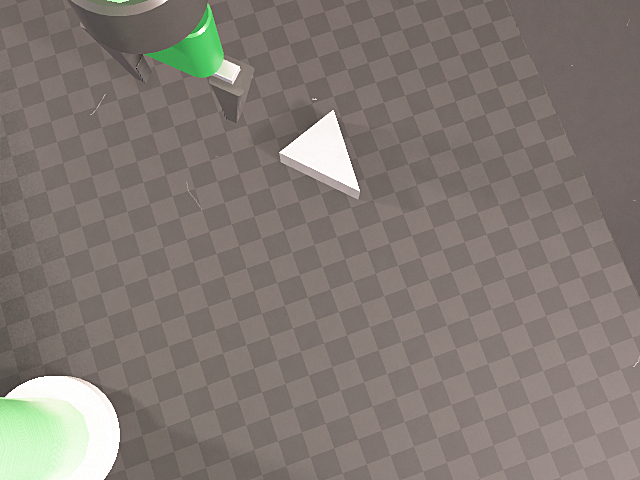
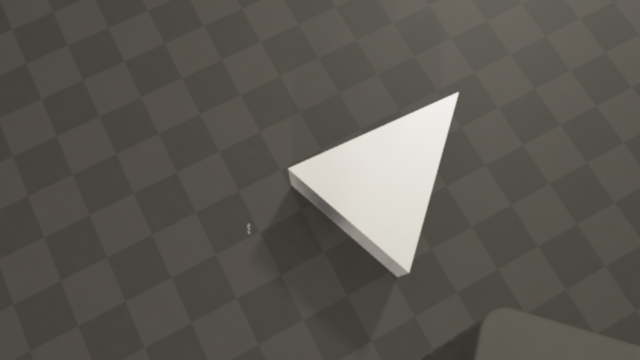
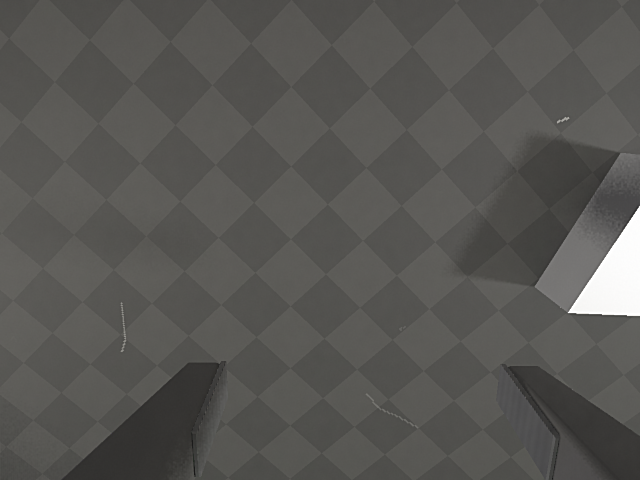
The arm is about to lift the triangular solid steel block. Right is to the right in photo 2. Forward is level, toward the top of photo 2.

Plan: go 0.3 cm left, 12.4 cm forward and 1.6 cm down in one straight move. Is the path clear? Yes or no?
Yes
